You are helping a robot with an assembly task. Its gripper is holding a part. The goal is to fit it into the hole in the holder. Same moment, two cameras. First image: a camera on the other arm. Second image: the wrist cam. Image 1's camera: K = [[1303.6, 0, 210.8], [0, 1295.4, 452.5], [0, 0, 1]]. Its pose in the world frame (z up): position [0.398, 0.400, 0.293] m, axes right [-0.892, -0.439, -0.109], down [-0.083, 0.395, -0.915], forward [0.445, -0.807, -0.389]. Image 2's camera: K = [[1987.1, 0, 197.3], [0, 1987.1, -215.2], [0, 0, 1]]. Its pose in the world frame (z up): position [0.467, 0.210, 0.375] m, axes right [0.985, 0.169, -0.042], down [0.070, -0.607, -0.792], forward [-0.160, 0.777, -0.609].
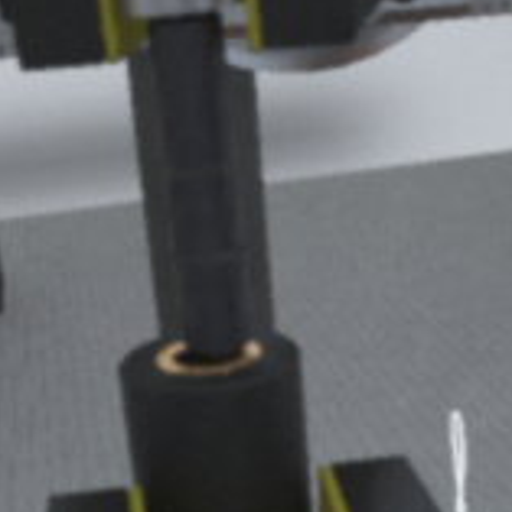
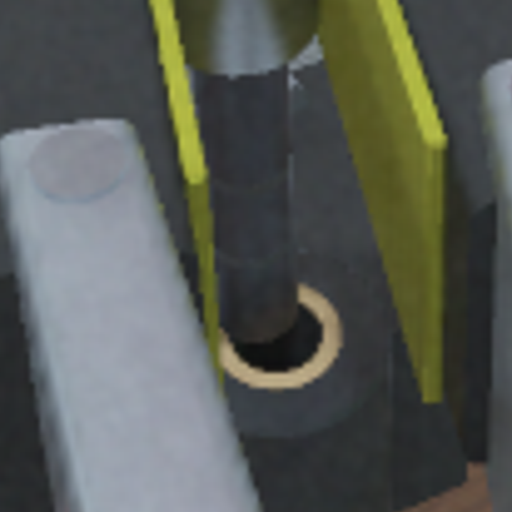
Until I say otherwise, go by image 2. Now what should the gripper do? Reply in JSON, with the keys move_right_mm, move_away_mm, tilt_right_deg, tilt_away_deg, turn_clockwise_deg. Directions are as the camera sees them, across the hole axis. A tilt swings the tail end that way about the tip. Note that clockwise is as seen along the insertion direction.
{"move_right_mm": 1.5, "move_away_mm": -1.2, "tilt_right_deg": 0, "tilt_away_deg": 0, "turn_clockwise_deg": 0}
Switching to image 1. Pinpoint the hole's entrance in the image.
(208, 355)
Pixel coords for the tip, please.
(219, 351)
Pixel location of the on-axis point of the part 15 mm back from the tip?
(202, 188)
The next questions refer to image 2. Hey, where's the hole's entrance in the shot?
(276, 334)
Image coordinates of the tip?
(255, 315)
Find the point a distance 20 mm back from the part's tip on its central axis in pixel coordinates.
(243, 125)
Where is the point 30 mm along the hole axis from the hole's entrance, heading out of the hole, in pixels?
(261, 37)
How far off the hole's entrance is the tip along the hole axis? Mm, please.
1 mm
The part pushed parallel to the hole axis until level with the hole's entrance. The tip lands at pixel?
(255, 322)
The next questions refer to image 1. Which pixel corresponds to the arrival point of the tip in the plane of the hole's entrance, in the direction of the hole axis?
(220, 359)
